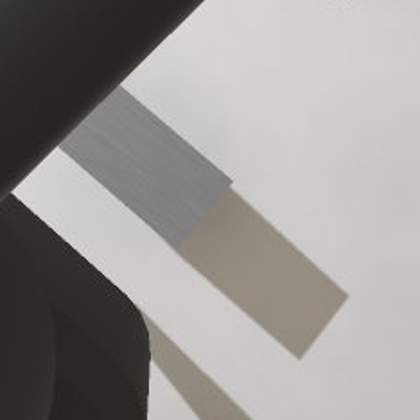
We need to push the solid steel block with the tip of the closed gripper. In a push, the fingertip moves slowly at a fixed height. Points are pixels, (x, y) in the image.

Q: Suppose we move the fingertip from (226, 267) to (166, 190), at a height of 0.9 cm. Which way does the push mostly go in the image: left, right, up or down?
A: up

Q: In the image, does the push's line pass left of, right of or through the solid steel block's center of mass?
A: Through it

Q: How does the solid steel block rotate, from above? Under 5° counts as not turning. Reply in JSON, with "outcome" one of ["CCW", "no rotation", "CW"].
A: {"outcome": "no rotation"}
